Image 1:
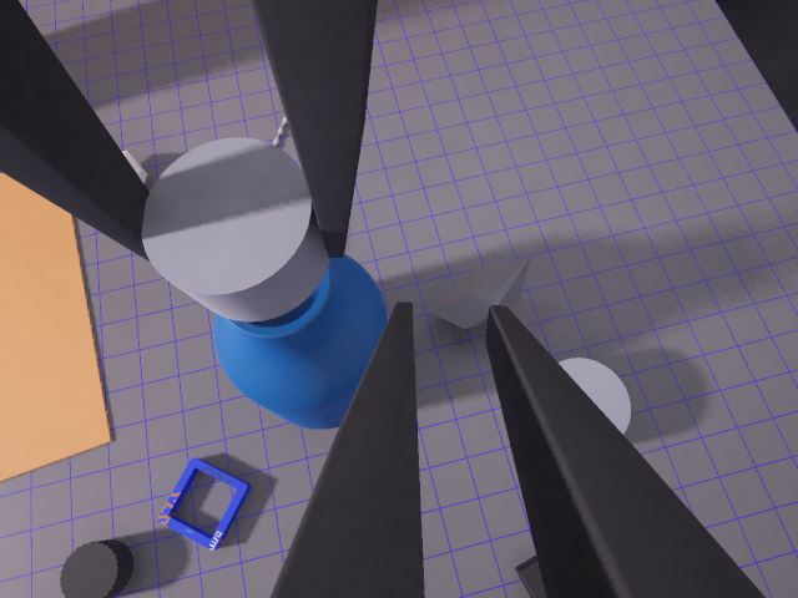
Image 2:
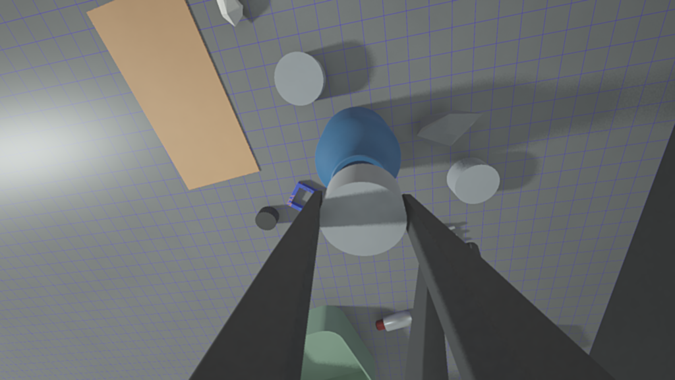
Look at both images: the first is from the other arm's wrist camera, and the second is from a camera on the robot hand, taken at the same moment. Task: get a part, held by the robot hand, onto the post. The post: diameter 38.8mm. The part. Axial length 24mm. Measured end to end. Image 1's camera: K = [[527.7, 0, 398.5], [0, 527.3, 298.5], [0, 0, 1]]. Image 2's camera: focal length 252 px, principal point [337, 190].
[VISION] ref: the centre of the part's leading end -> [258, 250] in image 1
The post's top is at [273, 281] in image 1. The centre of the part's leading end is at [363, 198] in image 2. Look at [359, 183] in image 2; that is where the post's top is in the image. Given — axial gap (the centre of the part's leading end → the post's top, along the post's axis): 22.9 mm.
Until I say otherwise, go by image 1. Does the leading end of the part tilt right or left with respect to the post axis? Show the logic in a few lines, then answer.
Leading end at [258, 250]
20 mm back along its center line: [231, 219]
If it were straight, that would be at [237, 217]
The difference has a component of 5.3 px left
At about 3.89 px/mm, that's 5.3 / 3.89 = 1.4 mm
Its rear end leans asin(1.4 / 20) = 4° that way, so its leading end points right
Answer: right

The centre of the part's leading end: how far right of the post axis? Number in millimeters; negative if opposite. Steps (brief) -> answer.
Leading end at [258, 250], post at [273, 281]
Gap along the axis ≈ 22.9 mm
Pushed straight on, it lands at [277, 280]
Its miss has a component of 3.5 px right
Scale that way ≈ 3.0 px/mm
Offset = 3.5 / 3.0 = 1.2 mm
Answer: +1.2

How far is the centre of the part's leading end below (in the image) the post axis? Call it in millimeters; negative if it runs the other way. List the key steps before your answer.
Leading end at [258, 250], post at [273, 281]
Gap along the axis ≈ 22.9 mm
Pushed straight on, it lands at [277, 280]
Its miss has a component of 1.1 px up in the image
Scale that way ≈ 2.8 px/mm
Offset = 1.1 / 2.8 = 0.4 mm
Answer: -0.4
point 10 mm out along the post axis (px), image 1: [265, 269]
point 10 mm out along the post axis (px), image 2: [360, 189]
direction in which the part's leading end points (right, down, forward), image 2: [0.11, -0.44, 0.89]
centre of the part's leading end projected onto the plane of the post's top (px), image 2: [361, 183]
